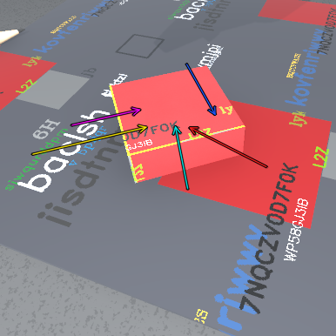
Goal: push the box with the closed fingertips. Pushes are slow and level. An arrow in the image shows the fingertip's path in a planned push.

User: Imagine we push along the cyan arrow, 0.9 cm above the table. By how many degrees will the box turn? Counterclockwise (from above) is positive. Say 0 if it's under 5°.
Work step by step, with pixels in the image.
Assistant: The push goes from (187, 188) to (175, 126).
In the image, it goes mostly up.
The center of mass is at (174, 118).
The push's line passes through the center of mass.
Pushing up, through the center of mass, slides it with almost no turn.
Answer: 0
